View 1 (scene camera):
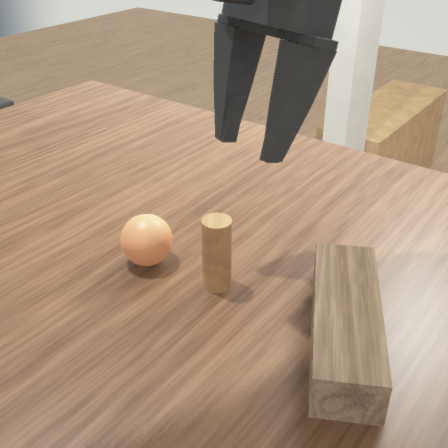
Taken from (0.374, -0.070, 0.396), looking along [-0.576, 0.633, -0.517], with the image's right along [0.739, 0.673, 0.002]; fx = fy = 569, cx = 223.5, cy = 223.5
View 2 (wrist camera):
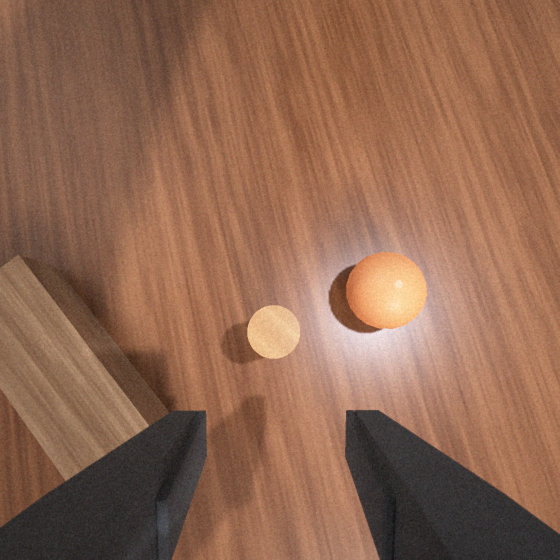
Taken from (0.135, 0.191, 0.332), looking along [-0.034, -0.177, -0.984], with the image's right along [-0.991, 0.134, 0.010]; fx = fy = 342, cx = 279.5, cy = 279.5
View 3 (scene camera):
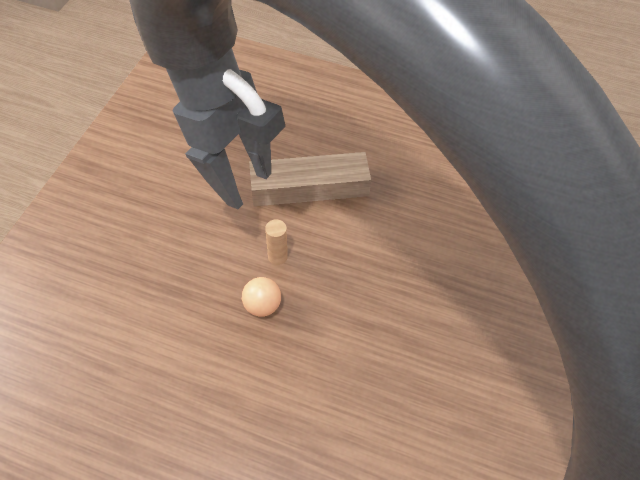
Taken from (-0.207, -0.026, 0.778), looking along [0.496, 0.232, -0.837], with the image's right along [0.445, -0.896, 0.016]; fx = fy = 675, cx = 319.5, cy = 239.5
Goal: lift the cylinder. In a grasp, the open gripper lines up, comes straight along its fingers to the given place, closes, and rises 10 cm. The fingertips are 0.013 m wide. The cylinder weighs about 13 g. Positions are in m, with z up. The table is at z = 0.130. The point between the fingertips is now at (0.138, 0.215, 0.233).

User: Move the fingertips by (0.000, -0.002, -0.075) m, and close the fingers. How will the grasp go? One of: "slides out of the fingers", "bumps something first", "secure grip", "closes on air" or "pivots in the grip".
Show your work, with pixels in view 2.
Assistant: Open fingertips: (237, 389) and (314, 389)
Their height above the table: 0.027 m
Way in: clear.
Between the pads: nothing. They close 0.010 m to the side of it.
Answer: closes on air

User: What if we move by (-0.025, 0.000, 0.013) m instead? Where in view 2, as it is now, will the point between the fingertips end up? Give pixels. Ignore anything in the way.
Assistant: (379, 431)

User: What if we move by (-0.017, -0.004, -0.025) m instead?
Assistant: (323, 396)

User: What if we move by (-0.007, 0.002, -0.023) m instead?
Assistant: (295, 417)

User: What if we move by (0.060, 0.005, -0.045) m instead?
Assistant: (127, 439)
